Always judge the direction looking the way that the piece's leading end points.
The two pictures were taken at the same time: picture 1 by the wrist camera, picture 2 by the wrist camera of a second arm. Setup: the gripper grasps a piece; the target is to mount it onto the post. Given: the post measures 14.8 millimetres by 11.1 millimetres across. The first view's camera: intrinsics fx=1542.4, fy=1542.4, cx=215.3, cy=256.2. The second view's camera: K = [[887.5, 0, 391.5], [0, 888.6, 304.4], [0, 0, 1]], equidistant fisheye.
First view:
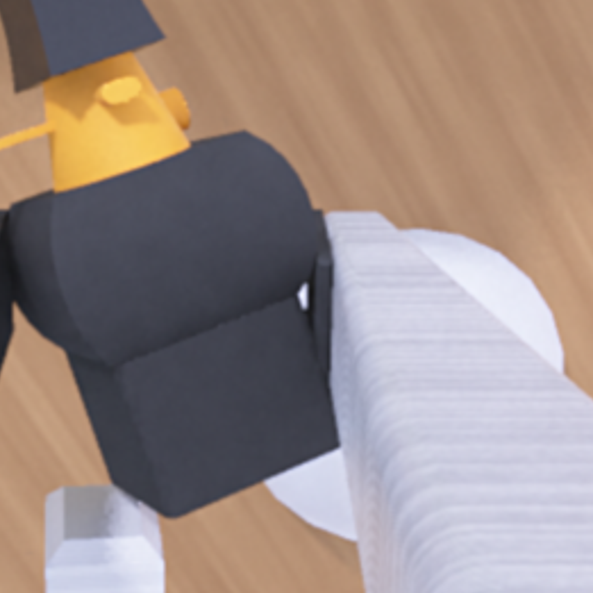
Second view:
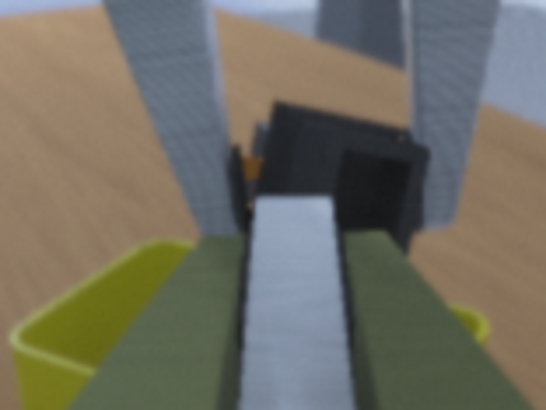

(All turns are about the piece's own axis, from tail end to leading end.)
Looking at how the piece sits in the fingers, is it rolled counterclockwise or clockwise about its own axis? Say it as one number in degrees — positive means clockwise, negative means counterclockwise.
-19

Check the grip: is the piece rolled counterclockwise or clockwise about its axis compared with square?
counterclockwise
